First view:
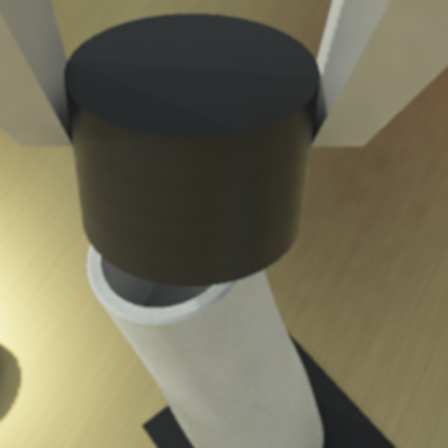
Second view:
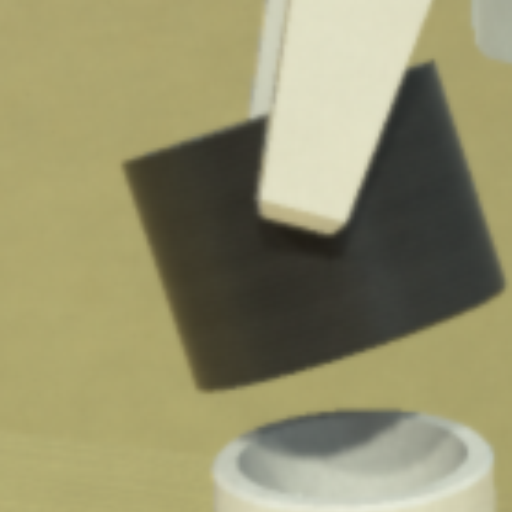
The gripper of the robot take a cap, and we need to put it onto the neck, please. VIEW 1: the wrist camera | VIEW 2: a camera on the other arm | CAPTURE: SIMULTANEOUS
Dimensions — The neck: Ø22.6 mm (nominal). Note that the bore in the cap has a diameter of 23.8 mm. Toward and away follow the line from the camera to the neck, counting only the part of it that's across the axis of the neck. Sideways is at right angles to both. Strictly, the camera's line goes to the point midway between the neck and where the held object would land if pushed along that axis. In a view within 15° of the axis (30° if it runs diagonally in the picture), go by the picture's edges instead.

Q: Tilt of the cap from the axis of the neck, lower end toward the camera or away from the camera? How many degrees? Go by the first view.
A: toward, 9 deg
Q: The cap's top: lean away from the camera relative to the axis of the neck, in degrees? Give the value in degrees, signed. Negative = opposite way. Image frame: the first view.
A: 9
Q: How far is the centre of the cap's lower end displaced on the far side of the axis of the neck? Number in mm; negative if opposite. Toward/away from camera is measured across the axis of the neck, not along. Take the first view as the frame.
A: -2.8
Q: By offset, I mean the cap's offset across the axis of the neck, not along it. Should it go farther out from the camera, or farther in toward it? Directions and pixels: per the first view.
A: Farther out from the camera, 2.8 mm.
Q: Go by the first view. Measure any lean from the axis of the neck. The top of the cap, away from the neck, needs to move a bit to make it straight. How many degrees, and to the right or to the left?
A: 18° to the left
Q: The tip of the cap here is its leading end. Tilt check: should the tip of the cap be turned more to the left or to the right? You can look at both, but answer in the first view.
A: right
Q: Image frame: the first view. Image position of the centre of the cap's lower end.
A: (191, 211)
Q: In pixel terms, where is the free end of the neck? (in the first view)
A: (166, 246)
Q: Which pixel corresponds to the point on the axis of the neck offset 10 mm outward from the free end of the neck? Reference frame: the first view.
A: (144, 202)
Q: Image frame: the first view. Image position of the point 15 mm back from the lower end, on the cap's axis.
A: (191, 103)
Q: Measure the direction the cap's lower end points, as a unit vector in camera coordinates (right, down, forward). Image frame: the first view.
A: [0.00, 0.75, 0.66]
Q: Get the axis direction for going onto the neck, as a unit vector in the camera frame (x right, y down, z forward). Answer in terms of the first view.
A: [0.25, 0.55, 0.80]
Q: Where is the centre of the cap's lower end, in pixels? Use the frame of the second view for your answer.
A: (352, 339)
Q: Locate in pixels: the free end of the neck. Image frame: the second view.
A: (352, 455)
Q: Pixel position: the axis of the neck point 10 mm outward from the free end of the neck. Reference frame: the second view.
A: (347, 336)
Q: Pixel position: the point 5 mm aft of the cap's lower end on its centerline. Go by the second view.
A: (333, 280)
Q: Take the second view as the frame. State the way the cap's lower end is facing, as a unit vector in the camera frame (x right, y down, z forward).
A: [0.31, 0.95, 0.07]
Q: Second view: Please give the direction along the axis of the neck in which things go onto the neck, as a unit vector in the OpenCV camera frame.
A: [0.03, 0.96, 0.28]
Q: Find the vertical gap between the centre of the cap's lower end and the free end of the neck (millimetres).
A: 7.9 mm
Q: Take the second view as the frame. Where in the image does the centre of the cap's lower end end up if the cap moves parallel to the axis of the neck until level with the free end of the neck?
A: (356, 431)
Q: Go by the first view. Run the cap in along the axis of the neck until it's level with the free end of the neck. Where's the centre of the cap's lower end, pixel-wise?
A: (206, 246)
